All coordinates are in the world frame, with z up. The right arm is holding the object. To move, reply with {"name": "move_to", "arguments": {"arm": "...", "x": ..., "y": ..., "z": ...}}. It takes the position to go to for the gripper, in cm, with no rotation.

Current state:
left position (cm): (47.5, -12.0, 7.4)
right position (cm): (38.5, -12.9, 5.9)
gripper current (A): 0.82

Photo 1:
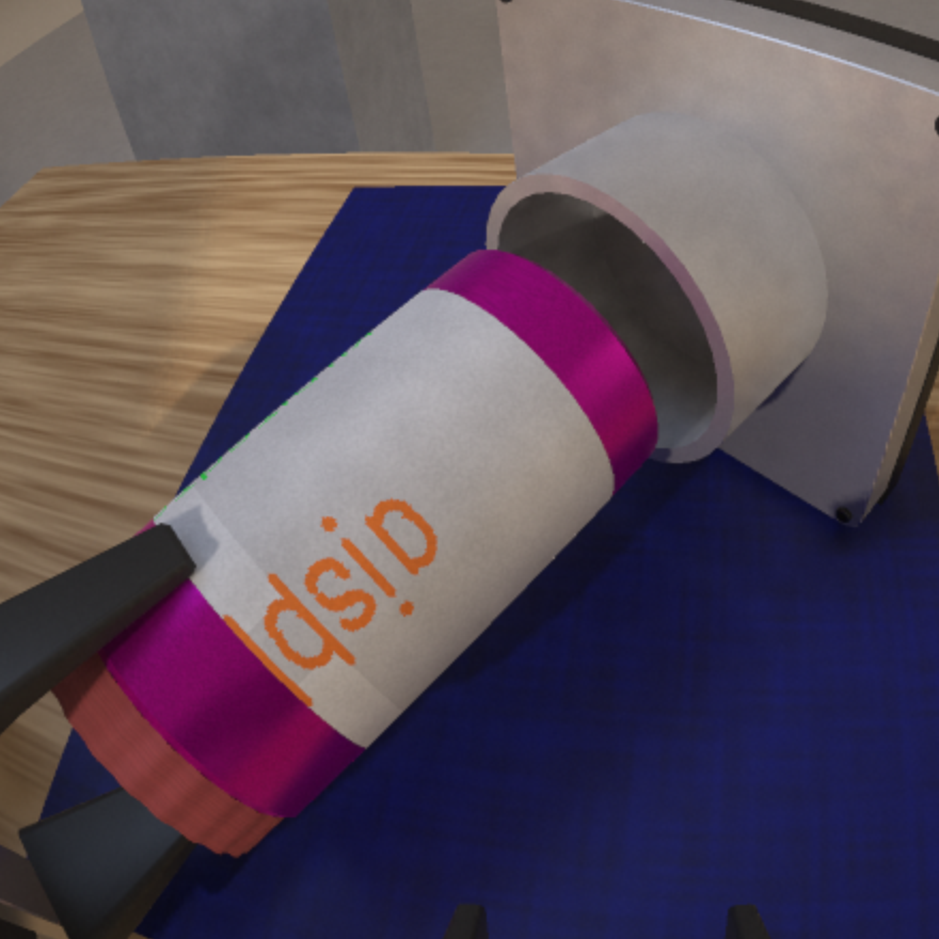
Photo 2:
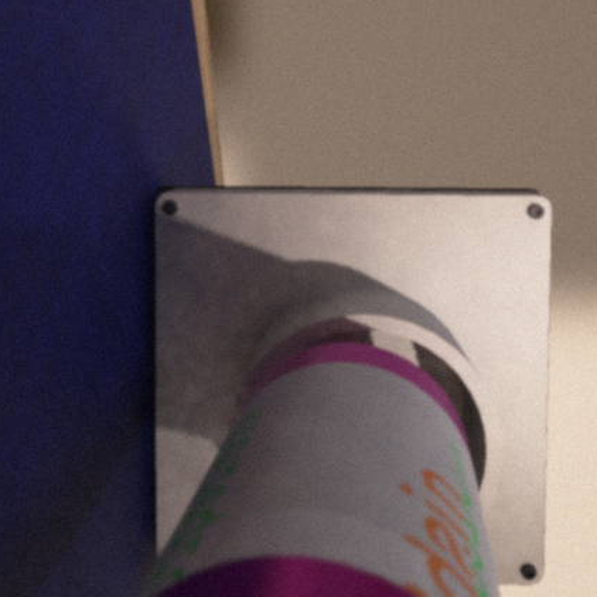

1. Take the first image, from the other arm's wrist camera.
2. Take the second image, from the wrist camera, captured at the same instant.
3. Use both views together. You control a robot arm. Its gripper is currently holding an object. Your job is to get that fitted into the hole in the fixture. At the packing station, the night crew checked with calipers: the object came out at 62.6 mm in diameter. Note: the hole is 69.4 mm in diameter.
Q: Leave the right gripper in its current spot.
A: {"name": "move_to", "arguments": {"arm": "right", "x": 38.5, "y": -12.9, "z": 5.9}}
